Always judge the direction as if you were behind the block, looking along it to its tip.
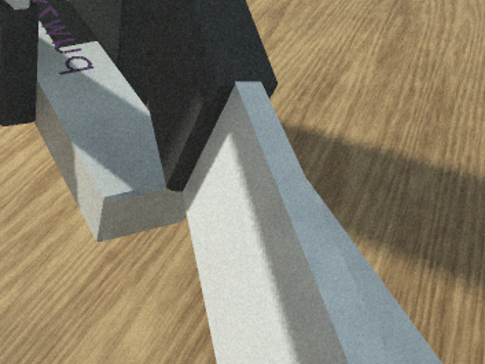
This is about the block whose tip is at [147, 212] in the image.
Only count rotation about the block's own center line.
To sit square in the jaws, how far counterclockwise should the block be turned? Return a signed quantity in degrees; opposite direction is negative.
5
